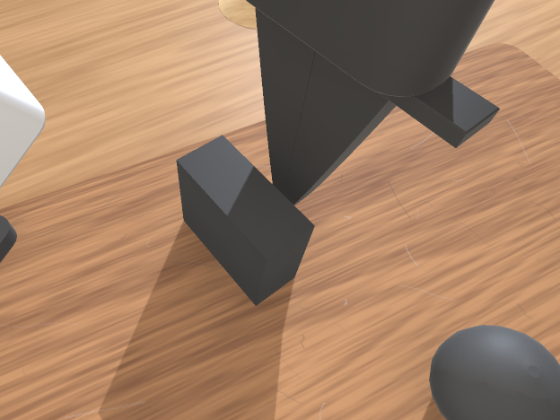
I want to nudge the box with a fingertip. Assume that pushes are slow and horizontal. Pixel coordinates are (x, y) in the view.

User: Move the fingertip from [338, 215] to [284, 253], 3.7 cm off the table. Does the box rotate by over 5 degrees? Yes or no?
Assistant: Yes

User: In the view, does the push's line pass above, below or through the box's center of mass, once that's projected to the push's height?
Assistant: Below it

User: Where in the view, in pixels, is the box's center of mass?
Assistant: [239, 222]

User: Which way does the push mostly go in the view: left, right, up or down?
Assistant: left
